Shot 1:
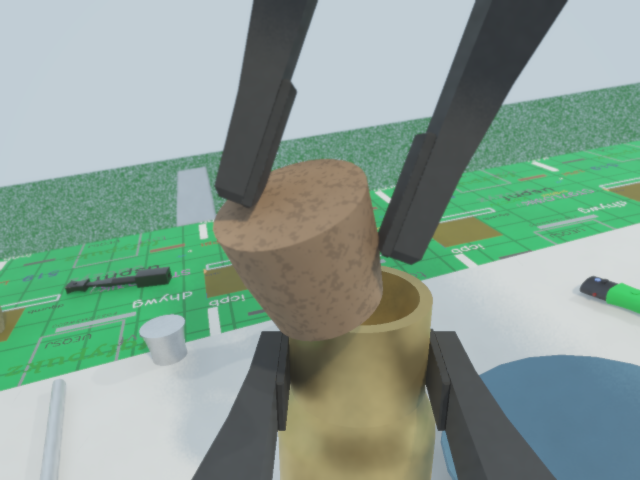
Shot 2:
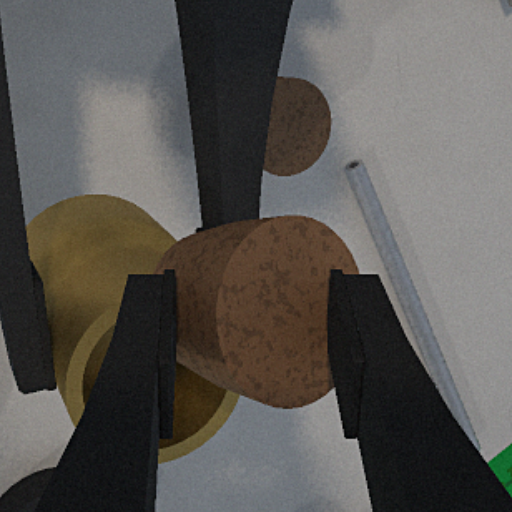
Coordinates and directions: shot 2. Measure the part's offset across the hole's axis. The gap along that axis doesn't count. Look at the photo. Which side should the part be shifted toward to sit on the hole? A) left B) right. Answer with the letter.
A
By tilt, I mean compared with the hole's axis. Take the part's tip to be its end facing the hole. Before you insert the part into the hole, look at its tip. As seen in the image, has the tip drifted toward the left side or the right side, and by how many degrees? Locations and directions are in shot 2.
The left side, 15.5 degrees
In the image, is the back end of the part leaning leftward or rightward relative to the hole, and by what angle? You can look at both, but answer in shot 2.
Rightward, 15.5°
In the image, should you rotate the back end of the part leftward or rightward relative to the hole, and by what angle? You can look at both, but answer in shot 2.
Leftward, 15.5°
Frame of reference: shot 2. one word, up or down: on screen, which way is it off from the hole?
up
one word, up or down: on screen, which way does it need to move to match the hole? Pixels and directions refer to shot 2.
down
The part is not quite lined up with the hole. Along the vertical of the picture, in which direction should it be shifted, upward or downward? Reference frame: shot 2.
Downward
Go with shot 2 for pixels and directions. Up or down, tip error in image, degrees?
Down 13.0°
